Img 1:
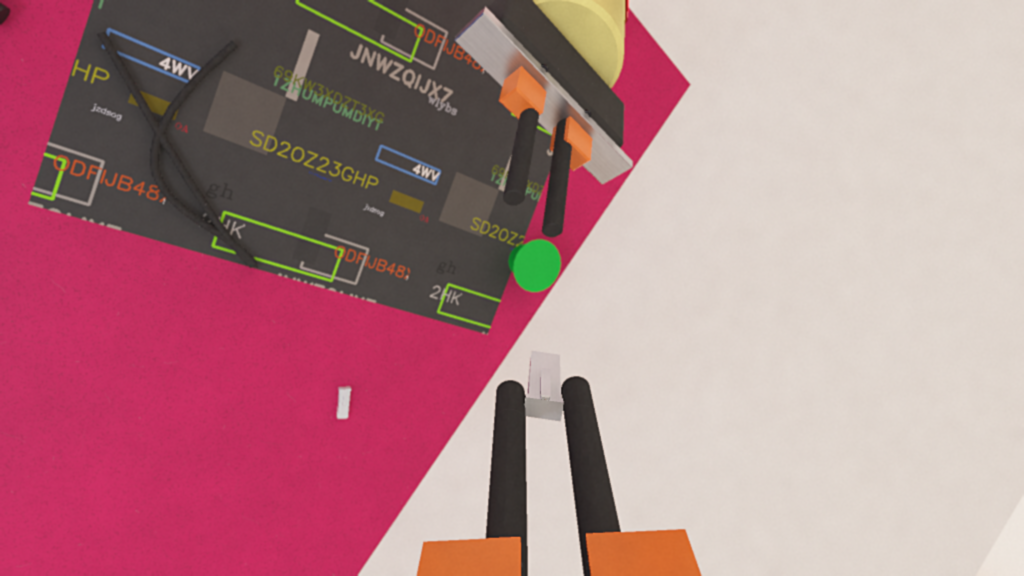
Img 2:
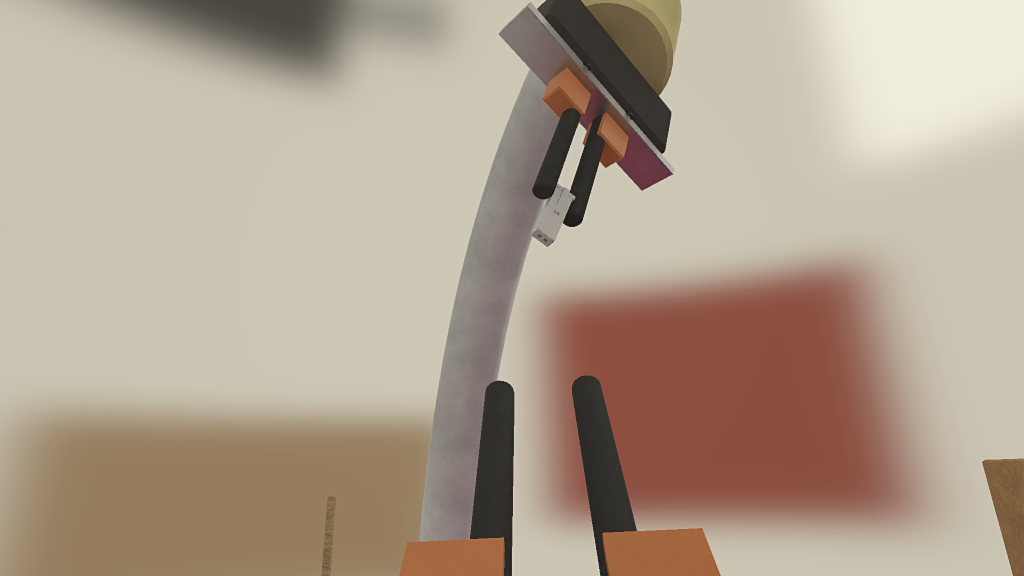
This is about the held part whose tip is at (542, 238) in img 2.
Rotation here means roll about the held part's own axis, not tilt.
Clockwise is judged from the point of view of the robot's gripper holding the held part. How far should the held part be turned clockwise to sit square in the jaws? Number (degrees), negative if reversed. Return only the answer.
-12

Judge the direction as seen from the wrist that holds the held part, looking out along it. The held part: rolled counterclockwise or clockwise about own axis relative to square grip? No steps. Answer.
clockwise

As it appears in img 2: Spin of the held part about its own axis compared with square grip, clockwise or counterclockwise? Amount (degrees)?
12° counterclockwise

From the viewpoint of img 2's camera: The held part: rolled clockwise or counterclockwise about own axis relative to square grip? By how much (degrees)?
12° counterclockwise
